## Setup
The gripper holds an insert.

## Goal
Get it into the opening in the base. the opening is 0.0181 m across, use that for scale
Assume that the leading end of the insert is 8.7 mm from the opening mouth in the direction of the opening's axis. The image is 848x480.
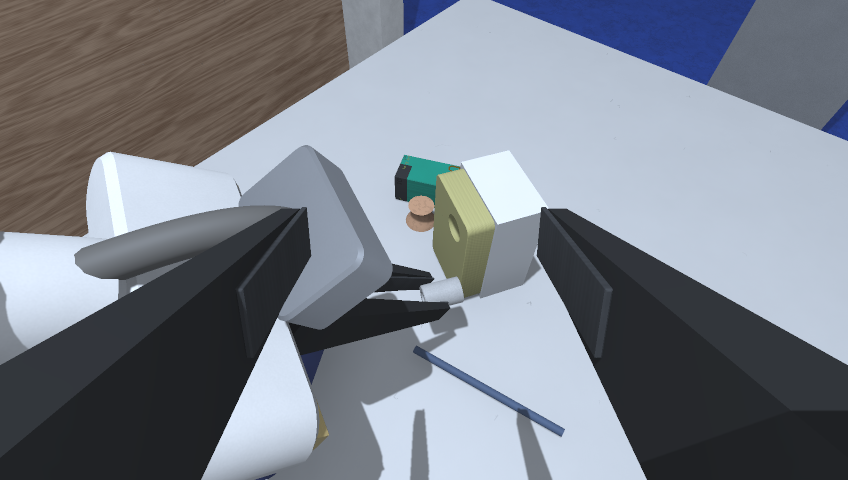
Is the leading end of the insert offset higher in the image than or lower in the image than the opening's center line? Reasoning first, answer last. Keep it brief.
Leading end at [459, 289], opening at [454, 228]
Gap along the axis ≈ 8.7 mm
Pushed straight in, it lands at [472, 285]
Its miss has a component of 60.2 px down in the image
Scale that way ≈ 1.62 px/mm
Offset = 60.2 / 1.62 = 37.2 mm
=> lower
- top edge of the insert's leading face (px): [456, 276]
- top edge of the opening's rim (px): [449, 214]
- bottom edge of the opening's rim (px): [458, 241]
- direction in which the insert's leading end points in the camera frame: [0.96, -0.22, 0.16]
